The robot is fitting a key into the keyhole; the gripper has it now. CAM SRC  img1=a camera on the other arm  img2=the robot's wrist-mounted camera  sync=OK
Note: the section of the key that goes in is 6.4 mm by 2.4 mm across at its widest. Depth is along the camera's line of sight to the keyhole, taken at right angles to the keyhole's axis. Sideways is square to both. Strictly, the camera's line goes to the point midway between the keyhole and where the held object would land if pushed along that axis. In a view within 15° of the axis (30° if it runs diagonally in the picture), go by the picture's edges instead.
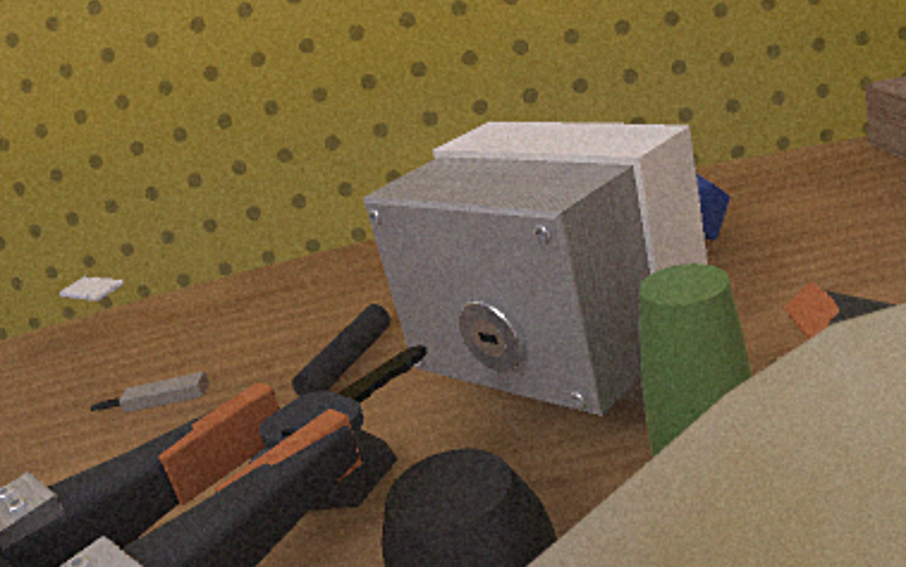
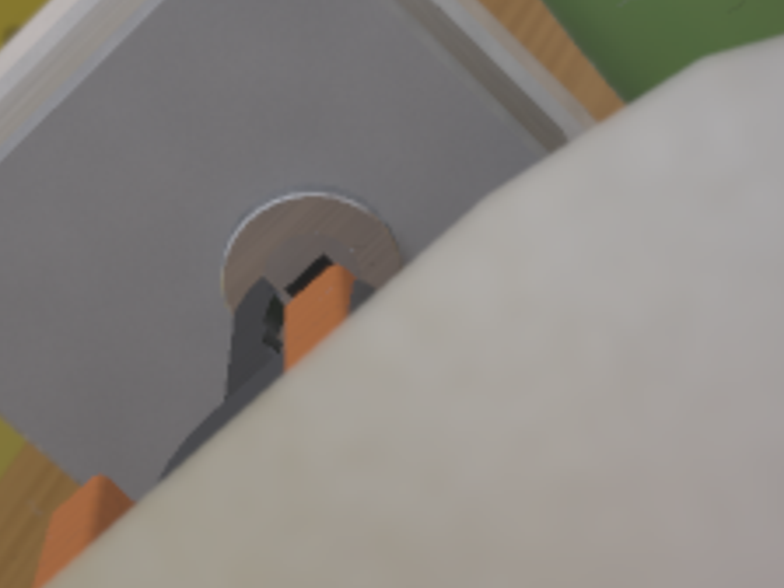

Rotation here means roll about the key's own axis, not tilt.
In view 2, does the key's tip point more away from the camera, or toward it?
Away

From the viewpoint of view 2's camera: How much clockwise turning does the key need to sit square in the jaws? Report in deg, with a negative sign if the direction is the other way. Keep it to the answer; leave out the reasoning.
0
